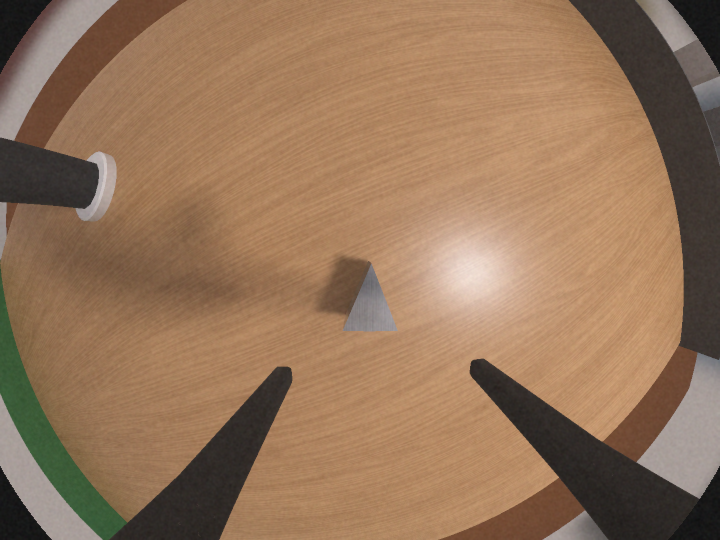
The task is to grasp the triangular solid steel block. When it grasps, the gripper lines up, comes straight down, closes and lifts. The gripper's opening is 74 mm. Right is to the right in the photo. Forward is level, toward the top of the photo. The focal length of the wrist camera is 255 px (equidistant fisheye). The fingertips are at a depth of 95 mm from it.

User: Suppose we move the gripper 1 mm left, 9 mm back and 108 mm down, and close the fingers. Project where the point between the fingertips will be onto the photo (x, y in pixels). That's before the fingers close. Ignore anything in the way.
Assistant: [368, 322]

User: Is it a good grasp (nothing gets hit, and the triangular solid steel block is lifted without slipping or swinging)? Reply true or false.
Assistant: false

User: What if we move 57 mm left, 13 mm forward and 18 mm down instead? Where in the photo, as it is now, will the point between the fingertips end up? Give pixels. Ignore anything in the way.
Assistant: [258, 327]

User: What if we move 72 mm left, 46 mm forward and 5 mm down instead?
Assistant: [212, 260]

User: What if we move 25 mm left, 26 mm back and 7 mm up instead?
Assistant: [323, 434]

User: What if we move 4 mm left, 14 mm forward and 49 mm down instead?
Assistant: [367, 311]

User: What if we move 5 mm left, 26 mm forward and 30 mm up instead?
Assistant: [377, 339]

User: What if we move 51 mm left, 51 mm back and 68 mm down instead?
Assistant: [300, 391]

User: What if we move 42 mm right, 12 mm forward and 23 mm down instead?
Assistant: [462, 325]

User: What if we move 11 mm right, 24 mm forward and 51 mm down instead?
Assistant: [394, 294]
